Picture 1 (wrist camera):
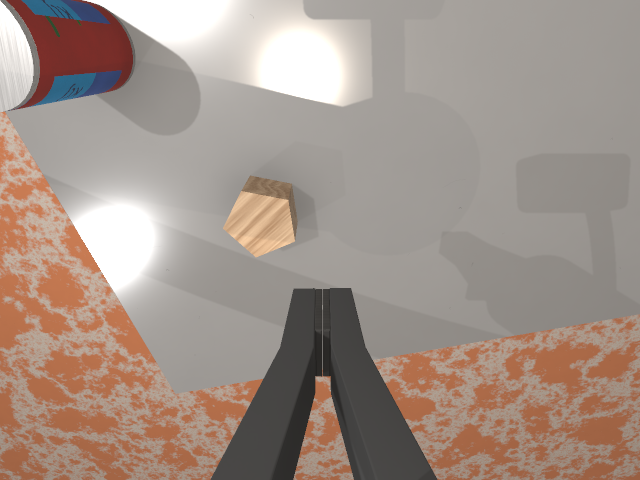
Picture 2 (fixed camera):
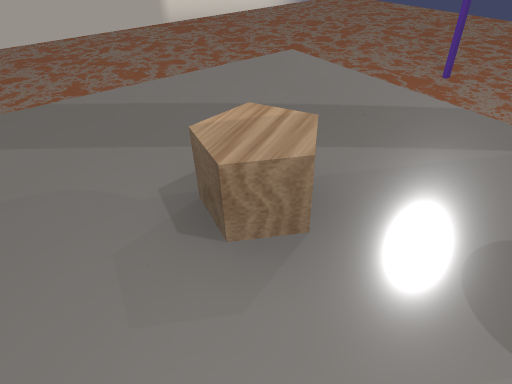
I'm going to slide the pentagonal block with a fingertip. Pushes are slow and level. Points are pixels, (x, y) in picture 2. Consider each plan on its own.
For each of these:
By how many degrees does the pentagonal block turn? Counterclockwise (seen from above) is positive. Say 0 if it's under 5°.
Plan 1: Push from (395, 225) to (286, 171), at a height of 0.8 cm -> 31
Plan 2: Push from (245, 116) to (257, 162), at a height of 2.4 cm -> 0
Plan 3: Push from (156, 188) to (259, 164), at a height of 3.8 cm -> 26
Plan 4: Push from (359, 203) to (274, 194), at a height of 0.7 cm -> 0
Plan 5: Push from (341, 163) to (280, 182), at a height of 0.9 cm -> 0
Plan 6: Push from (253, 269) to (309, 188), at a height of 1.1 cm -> 29
